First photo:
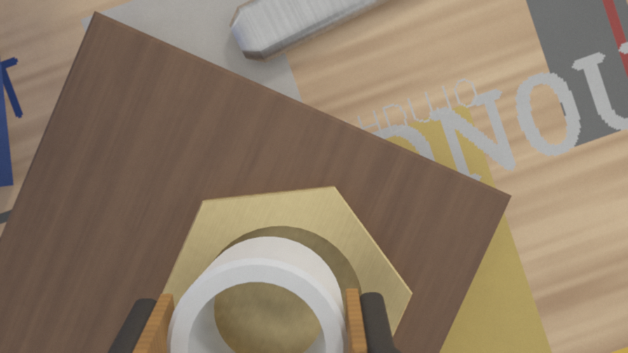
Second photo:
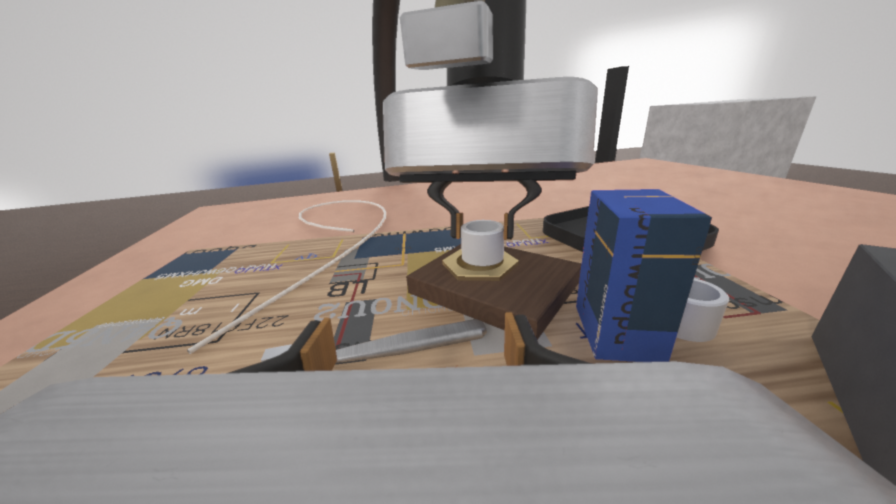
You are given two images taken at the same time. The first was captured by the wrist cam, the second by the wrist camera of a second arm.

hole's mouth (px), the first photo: x=280, y=307
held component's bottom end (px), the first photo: x=269, y=309
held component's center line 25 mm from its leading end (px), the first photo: x=257, y=349
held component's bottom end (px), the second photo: x=482, y=256
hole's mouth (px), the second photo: x=479, y=260
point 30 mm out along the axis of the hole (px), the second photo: x=479, y=224
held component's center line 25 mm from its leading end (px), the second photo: x=482, y=226
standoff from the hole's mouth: 4 mm
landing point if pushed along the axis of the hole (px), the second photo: x=482, y=260
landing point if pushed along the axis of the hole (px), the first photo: x=270, y=305
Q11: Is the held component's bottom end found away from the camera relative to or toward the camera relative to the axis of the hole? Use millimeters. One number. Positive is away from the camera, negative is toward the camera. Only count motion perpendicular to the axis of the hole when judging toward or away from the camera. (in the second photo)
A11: -1
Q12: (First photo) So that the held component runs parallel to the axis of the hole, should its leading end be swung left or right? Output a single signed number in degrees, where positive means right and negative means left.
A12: 0
